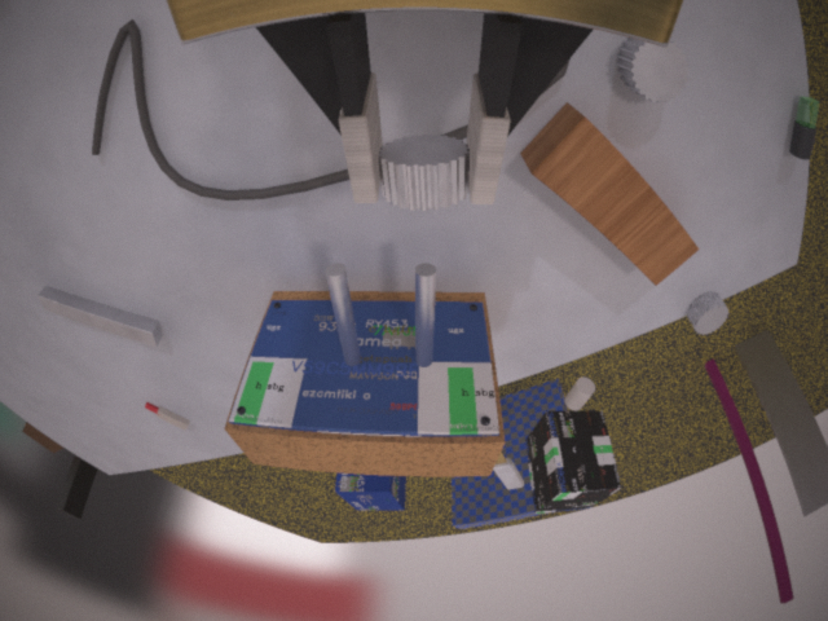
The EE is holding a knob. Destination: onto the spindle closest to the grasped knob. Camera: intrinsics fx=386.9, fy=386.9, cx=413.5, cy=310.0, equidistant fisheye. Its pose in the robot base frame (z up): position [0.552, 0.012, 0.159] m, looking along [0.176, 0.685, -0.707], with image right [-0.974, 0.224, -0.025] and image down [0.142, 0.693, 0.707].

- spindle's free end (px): [425, 269]
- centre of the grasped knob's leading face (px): [425, 189]
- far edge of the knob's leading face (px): [425, 173]
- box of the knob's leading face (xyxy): [385, 173, 466, 209]
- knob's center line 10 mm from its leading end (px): [424, 161]
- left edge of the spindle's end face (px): [414, 269]
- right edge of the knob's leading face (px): [466, 188]
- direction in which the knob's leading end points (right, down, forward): [0.06, 0.71, 0.70]
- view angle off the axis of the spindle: 51.1°
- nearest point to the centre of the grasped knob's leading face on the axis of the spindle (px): [426, 195]
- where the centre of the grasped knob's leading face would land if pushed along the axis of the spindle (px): [424, 262]
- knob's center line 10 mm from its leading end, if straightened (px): [426, 161]
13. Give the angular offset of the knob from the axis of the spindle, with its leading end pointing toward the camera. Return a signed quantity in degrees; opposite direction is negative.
0.4
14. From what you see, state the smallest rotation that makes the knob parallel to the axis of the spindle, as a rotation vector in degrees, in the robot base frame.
[0, 0, -3]
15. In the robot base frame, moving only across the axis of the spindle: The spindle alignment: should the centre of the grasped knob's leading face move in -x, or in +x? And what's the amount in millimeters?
-x, 0.3 mm
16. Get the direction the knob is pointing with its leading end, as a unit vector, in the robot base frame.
[0.16, 0.99, 0.01]
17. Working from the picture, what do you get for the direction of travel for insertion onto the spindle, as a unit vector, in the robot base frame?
[0.22, 0.98, 0.00]
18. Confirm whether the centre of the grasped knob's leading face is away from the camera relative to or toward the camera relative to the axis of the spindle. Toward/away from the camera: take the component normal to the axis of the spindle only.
away
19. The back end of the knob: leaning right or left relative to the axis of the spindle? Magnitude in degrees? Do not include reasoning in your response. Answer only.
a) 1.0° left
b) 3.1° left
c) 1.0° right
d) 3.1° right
b
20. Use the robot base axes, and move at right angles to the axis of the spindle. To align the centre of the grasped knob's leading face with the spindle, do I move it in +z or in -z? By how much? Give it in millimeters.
+z, 4.3 mm
